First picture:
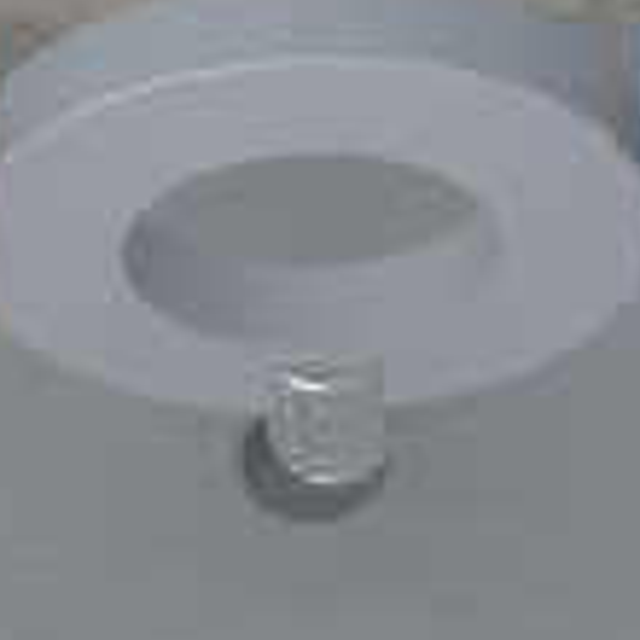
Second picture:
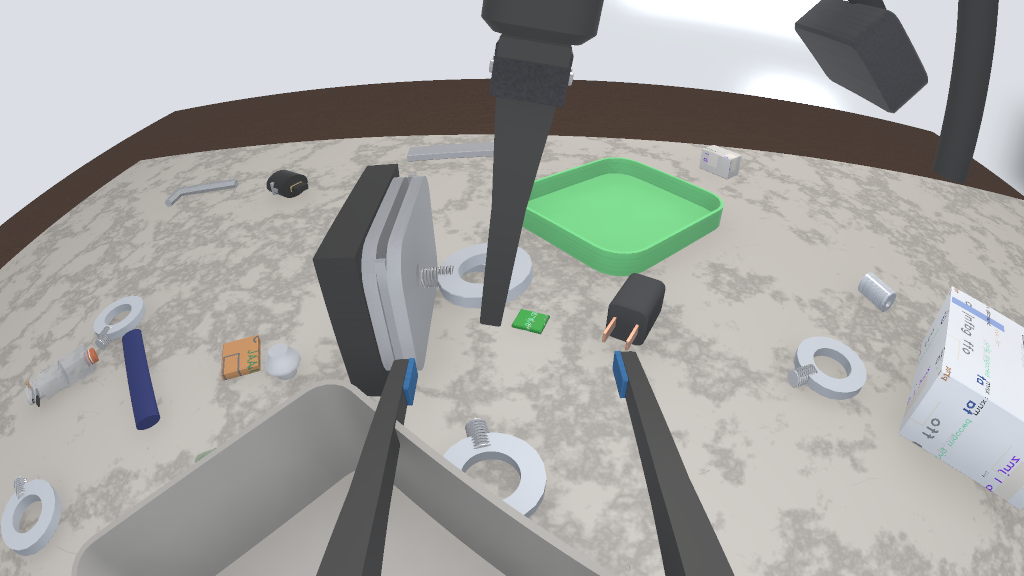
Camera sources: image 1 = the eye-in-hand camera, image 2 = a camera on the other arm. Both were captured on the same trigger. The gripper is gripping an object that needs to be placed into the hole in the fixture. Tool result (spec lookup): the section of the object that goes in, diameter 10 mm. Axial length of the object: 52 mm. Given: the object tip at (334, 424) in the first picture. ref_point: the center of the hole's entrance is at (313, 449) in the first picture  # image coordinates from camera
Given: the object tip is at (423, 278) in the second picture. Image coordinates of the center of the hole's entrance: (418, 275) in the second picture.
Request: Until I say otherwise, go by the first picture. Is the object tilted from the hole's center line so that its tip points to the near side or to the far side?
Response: Far side

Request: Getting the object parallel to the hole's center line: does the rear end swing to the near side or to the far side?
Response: Far side

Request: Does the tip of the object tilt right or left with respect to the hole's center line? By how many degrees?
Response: Left, 2 deg

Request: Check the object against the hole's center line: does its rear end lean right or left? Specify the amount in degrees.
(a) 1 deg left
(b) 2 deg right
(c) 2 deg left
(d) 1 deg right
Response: b
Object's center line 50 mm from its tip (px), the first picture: (292, 37)
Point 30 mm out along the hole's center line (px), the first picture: (260, 202)
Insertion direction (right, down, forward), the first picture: [0.12, 0.74, 0.66]
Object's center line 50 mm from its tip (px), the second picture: (528, 269)
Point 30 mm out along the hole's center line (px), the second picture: (480, 273)
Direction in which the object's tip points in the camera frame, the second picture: [-0.99, 0.08, 0.10]
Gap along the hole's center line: 2.8 mm
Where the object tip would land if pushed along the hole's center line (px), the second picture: (418, 278)
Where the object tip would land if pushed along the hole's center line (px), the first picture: (339, 444)

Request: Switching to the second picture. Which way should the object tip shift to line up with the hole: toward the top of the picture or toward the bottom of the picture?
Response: Up

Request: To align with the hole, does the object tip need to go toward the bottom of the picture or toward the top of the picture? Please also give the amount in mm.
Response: Up, 1.3 mm
